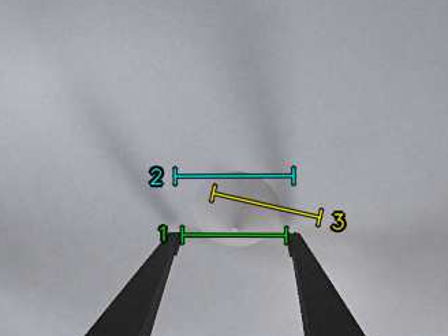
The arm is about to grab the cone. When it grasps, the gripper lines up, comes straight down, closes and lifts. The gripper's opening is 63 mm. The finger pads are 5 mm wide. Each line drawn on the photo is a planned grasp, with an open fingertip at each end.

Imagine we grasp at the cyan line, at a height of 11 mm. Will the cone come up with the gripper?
No
